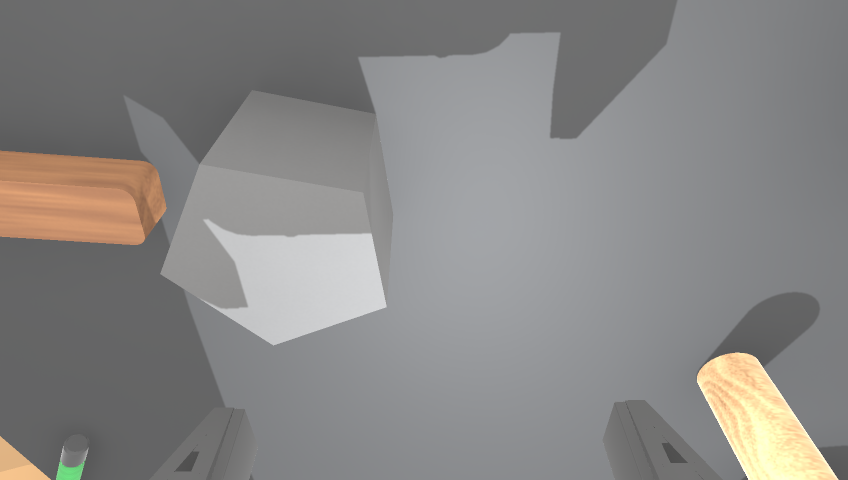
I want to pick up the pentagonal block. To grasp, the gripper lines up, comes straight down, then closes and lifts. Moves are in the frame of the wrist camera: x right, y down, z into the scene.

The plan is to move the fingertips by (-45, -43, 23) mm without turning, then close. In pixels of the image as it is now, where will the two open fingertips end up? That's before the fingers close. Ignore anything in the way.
(113, 234) and (409, 228)

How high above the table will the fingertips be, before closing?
27 mm

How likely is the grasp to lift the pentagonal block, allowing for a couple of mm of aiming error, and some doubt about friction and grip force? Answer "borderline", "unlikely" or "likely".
likely
